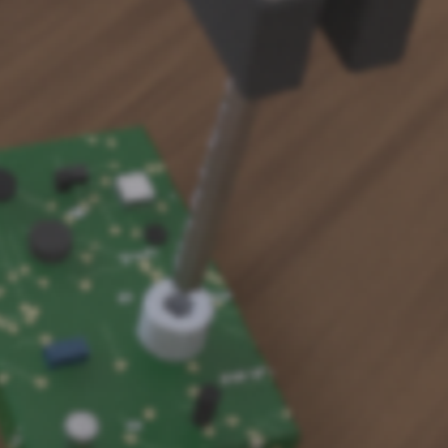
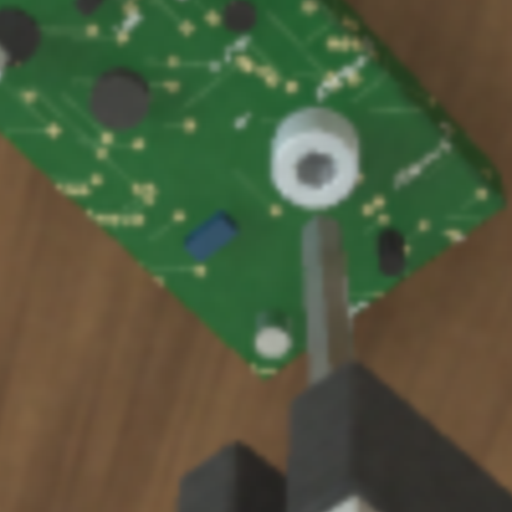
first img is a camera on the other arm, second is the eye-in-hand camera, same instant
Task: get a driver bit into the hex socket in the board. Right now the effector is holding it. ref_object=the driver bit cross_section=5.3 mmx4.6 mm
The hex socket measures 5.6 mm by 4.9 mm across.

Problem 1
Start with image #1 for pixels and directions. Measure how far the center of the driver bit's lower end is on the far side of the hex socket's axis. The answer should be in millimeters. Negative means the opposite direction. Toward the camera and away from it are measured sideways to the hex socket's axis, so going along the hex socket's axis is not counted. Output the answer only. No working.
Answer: -3.8
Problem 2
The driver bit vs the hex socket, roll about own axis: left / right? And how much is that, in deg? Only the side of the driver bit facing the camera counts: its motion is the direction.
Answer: Hard to tell from this view: somewhere between 25.0 degrees left and 7.0 degrees right. A closer look or another angle would help.
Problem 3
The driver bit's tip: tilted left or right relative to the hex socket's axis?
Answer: Left
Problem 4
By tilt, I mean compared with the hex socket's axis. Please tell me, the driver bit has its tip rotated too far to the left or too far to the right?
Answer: Too far to the left.
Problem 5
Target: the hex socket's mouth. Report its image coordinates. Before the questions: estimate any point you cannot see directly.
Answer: (179,304)
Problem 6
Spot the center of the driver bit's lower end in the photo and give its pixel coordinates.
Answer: (186,284)
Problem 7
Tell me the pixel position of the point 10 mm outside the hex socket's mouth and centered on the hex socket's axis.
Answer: (190,262)
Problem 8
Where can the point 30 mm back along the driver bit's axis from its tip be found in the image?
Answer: (230,140)
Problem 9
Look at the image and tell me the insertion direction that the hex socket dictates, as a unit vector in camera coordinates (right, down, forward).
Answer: [-0.10, 0.69, 0.72]
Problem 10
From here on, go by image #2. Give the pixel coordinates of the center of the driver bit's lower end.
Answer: (322,232)
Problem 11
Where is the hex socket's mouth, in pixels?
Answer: (316,171)
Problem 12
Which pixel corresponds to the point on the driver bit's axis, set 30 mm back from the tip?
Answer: (332,361)
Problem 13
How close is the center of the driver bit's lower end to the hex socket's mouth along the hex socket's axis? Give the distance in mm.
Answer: 9.2 mm
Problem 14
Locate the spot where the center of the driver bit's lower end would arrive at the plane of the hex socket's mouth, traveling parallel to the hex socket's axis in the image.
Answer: (321,197)
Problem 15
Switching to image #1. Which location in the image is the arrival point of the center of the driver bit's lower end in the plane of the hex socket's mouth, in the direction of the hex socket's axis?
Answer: (175,322)
